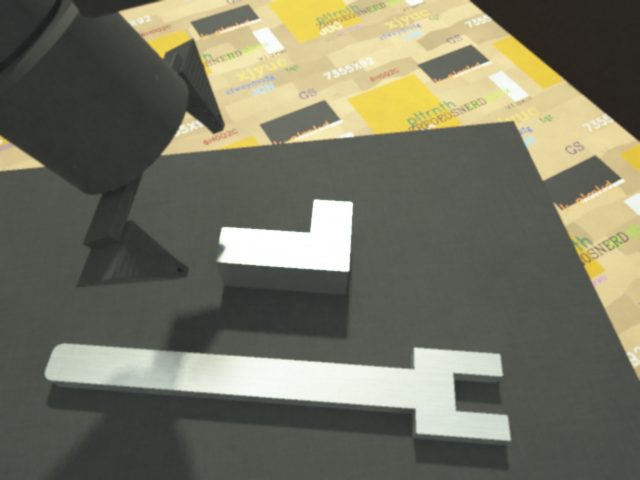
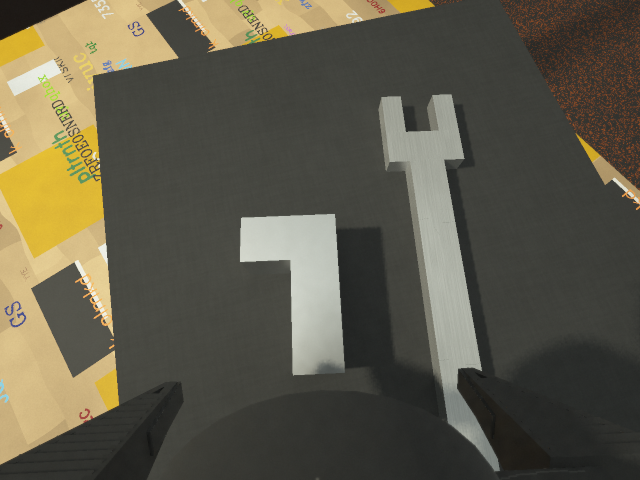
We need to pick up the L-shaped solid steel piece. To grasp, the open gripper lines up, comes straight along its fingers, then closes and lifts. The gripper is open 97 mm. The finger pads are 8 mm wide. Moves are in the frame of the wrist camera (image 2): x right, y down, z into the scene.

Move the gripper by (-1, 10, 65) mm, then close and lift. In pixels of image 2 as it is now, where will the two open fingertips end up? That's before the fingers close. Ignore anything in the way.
(229, 357) and (408, 349)

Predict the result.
It swings in the fingers, since they grip too far from its center of mass.
